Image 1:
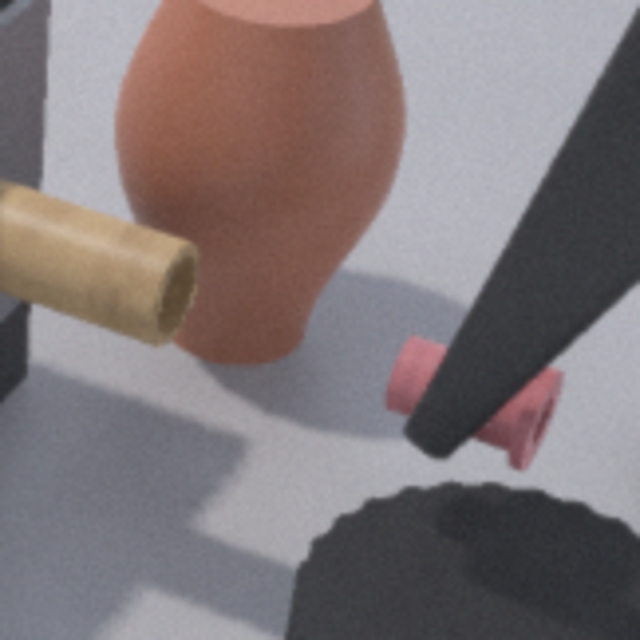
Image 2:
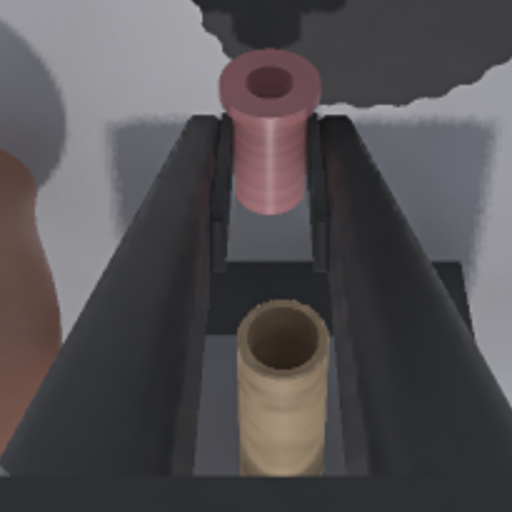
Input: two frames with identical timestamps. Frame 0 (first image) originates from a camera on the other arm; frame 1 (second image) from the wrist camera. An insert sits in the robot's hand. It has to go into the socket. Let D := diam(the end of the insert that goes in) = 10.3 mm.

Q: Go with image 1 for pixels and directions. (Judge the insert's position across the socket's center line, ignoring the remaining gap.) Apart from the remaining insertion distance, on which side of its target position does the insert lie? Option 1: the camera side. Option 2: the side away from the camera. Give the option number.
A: 2

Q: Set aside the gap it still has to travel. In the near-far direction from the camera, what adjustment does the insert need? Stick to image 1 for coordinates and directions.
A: Move it nearer the camera.
